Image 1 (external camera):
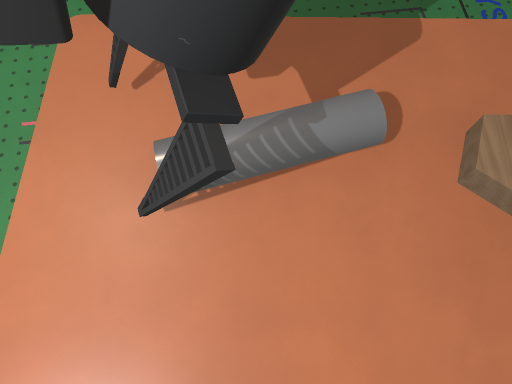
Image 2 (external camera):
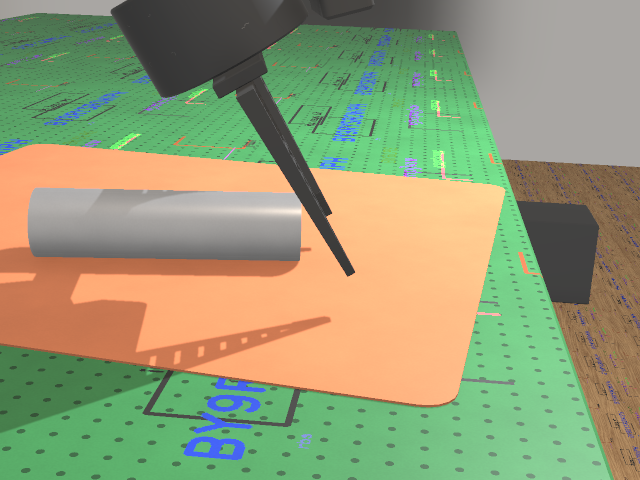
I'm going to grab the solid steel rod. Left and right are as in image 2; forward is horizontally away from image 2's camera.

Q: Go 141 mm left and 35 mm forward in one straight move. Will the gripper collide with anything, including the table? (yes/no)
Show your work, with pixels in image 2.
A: Path of the gripper's tip: [338, 240] to [72, 211]
Height above the table: 18 mm to 18 mm
Nothing is in the way.
Answer: no
